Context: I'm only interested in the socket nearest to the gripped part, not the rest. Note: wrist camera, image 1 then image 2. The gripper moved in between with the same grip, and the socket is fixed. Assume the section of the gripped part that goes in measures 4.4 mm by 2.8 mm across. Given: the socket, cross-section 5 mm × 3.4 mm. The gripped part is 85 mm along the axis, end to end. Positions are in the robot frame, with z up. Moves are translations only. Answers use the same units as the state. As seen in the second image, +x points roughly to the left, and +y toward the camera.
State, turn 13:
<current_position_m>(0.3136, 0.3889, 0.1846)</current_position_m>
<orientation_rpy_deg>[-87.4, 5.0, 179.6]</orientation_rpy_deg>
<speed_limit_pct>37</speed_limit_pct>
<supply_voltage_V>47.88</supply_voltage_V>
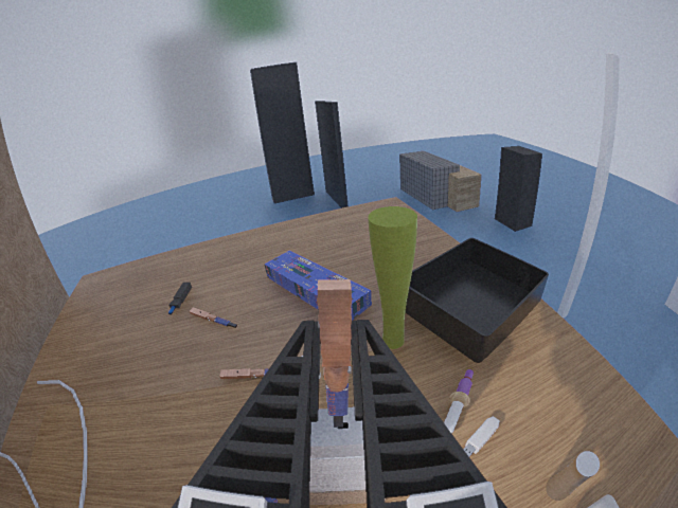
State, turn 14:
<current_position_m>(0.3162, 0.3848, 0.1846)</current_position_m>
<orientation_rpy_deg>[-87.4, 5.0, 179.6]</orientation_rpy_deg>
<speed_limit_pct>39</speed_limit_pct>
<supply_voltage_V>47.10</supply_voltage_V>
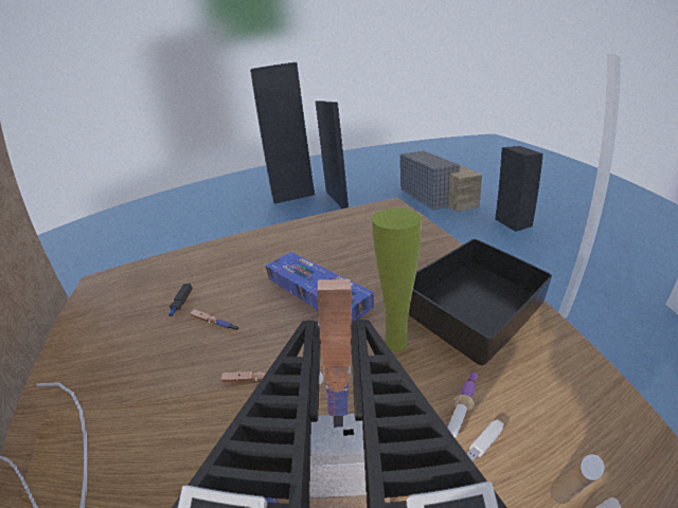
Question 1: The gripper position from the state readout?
(0.3162, 0.3848, 0.1846)
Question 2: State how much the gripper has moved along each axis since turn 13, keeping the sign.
(0.0026, -0.0041, 0.0000)
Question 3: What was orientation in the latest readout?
[-87.4, 5.0, 179.6]
